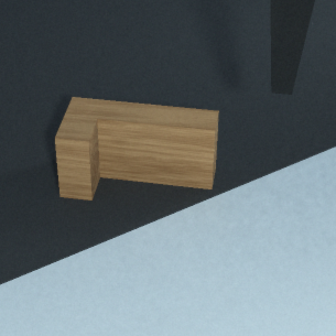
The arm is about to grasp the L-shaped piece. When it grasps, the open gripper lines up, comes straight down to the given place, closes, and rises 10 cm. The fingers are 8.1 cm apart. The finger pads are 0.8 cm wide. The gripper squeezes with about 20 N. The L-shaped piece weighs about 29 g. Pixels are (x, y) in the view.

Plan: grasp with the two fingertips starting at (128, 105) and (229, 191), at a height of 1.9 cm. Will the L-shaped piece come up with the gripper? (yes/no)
yes
